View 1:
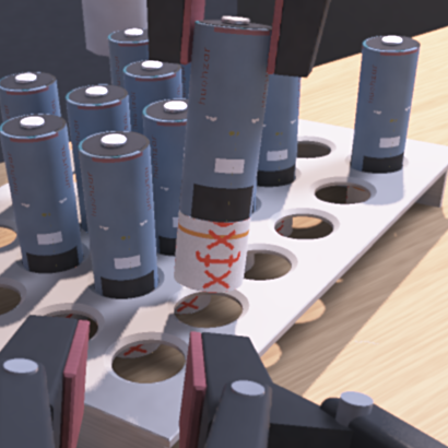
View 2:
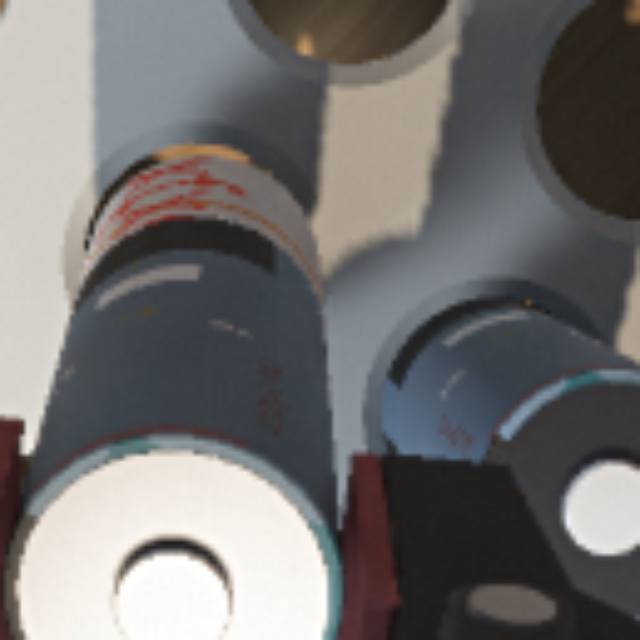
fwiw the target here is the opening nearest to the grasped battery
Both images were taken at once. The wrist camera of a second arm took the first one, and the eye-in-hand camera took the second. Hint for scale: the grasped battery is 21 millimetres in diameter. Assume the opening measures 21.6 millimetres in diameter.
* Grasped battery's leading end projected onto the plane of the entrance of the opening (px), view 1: (208, 305)
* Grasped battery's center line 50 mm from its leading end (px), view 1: (226, 105)
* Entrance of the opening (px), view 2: (198, 262)
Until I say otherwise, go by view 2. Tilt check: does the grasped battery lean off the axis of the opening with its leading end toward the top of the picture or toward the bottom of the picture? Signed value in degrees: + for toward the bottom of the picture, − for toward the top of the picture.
-11
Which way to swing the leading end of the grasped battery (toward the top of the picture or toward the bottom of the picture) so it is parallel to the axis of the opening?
Down
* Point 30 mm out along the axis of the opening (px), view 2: (222, 297)
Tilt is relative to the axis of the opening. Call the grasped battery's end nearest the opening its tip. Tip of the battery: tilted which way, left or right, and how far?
5° to the right
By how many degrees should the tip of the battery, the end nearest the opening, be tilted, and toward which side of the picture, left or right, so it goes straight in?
5° to the left
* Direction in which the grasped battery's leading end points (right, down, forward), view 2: [0.00, -0.45, 0.89]
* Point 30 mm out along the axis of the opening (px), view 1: (206, 215)
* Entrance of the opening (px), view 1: (208, 305)
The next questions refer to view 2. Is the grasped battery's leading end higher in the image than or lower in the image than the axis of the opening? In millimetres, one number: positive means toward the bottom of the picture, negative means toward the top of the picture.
0.0
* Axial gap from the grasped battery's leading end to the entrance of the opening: 8.8 mm
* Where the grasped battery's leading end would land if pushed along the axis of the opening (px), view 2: (197, 262)
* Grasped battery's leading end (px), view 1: (208, 280)
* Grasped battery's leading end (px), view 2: (204, 271)
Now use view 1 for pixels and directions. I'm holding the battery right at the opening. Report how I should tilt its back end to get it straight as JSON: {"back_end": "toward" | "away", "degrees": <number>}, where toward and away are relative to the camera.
{"back_end": "toward", "degrees": 10}
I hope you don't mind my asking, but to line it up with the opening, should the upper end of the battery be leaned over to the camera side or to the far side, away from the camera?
Camera side
